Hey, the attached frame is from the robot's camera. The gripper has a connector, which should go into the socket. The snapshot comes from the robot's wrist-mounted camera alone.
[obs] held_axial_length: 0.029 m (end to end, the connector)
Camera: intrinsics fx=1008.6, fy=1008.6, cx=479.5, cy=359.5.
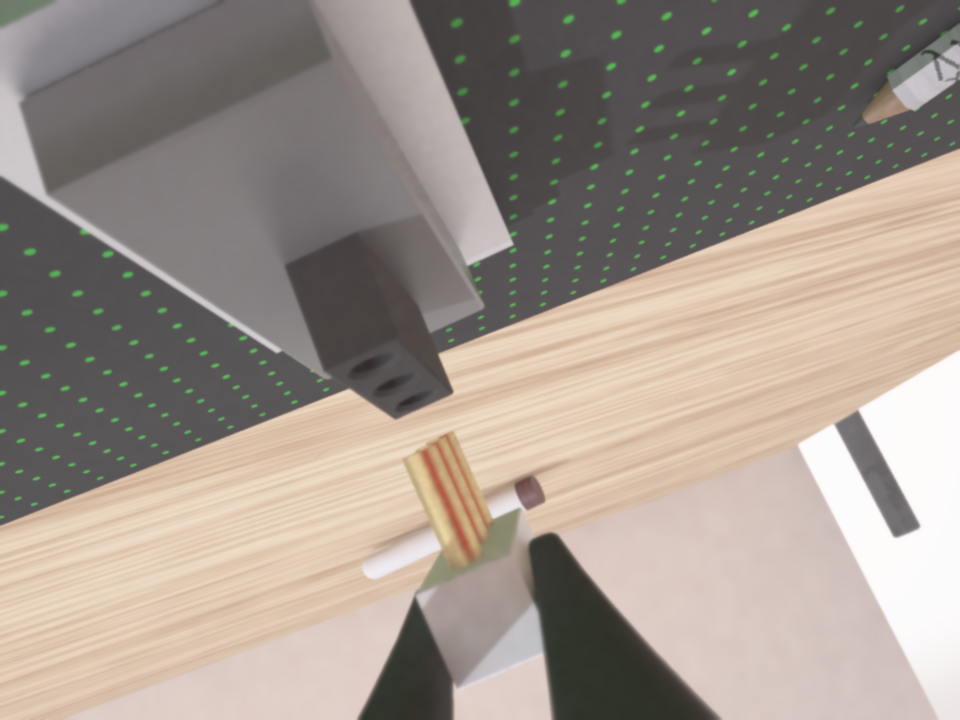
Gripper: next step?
Tilt the connector's back end 2 deg left and 15 deg towards the camera, pivoting on its leading end. Shift the connector 1.3 mm left and 1.0 mm away from the camera. Then push it straight in.

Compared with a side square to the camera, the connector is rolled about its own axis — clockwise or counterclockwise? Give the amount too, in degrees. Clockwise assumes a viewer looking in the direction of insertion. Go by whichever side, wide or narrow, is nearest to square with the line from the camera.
9 deg counterclockwise
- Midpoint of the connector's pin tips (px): (429, 443)
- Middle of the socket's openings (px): (397, 385)
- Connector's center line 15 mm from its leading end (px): (473, 541)
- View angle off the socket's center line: 73 deg
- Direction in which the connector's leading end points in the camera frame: [-0.41, -0.91, 0.03]
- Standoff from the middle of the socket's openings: 10.1 mm
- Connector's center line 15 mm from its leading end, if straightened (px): (469, 542)
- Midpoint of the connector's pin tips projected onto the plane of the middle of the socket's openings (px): (404, 380)
